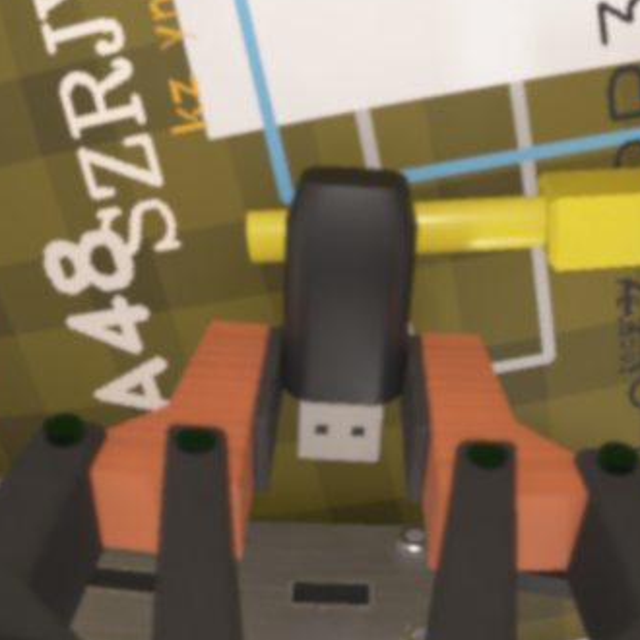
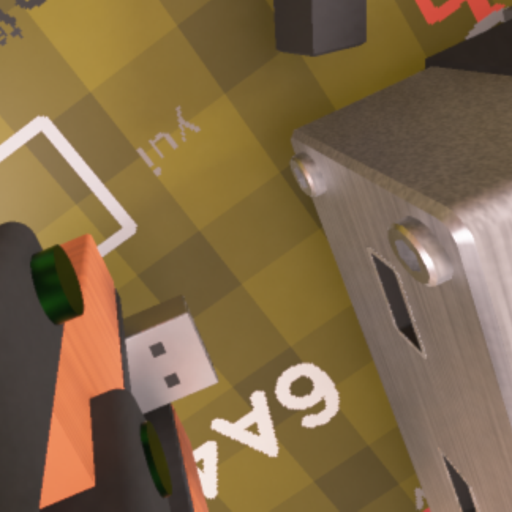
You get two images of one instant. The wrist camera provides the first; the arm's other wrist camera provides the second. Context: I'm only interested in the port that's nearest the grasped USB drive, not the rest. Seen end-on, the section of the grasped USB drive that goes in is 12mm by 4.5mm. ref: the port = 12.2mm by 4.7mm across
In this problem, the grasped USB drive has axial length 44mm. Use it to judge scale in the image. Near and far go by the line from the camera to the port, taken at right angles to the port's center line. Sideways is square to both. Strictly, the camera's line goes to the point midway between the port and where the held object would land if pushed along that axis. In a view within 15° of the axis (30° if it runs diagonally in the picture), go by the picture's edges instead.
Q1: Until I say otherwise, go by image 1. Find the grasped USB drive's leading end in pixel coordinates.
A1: x=338, y=451
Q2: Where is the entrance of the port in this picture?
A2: x=331, y=593
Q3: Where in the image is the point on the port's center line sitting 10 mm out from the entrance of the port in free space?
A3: x=331, y=550
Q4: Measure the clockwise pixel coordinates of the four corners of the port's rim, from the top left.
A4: x=293, y=581, x=369, y=583, x=369, y=605, x=291, y=602
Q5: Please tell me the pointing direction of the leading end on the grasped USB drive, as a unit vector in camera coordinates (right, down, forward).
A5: [-0.05, 0.93, 0.37]
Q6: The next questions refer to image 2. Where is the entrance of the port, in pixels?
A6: x=396, y=301
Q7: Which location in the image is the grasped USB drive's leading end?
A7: x=200, y=337
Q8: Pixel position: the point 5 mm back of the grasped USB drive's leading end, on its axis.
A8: x=167, y=351
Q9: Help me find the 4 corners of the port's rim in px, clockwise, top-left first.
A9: x=370, y=251, x=394, y=271, x=423, y=353, x=397, y=328
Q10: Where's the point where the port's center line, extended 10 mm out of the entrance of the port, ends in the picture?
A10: x=320, y=336
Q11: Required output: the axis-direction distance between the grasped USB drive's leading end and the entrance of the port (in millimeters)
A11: 24
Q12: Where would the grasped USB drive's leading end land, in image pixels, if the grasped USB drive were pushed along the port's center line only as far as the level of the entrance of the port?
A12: x=359, y=265
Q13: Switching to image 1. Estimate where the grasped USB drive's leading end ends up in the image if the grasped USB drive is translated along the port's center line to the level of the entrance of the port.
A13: x=336, y=560
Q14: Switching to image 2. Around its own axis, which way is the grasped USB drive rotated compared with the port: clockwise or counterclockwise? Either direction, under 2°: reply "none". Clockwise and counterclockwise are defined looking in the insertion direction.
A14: none
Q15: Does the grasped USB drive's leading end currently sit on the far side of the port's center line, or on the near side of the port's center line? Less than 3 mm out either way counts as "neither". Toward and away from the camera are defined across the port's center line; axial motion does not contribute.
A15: Far side
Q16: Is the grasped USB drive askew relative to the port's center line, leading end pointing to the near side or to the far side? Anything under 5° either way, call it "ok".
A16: ok
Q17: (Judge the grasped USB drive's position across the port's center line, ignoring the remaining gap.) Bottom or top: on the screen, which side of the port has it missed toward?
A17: top
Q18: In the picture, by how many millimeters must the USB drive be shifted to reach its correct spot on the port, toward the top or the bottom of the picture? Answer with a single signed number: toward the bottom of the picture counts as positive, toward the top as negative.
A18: +6 mm
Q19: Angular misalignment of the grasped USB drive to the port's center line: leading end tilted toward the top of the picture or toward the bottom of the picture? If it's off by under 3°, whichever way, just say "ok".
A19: ok
